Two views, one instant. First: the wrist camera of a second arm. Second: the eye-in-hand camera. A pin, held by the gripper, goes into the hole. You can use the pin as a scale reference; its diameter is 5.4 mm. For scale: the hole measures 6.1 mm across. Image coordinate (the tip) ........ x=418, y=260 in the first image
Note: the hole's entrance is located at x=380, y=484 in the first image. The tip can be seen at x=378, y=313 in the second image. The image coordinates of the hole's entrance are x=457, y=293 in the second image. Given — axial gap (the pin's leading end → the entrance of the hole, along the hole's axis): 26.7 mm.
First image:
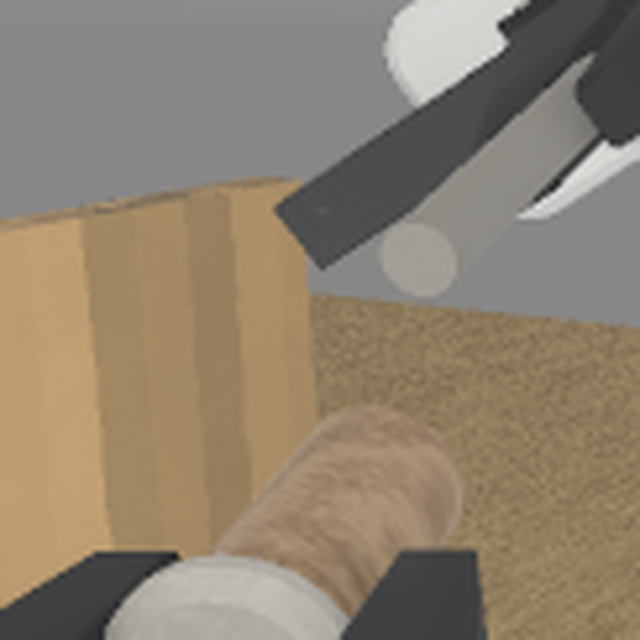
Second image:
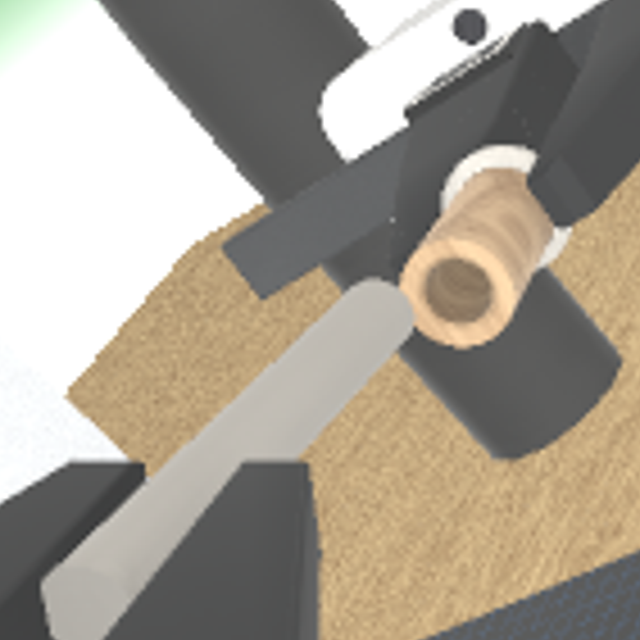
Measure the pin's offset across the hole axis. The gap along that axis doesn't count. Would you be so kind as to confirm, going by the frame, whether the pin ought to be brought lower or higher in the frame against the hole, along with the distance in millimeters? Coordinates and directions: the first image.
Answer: Lower, 6 mm

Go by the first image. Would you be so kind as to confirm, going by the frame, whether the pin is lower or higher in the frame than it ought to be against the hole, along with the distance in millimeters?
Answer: Higher, 6 mm

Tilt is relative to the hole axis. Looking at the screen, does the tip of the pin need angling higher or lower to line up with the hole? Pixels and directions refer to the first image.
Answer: Higher

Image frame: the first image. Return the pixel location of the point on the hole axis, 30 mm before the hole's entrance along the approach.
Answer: x=494, y=330

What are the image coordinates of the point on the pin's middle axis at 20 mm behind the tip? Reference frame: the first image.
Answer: x=505, y=176

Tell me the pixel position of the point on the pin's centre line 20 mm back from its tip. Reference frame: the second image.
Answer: x=279, y=414

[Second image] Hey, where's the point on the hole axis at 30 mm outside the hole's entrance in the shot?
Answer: x=379, y=421

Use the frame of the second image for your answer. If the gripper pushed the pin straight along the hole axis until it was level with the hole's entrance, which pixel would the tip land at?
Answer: x=449, y=213

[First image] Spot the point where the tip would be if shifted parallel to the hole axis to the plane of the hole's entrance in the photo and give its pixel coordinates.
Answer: x=302, y=387
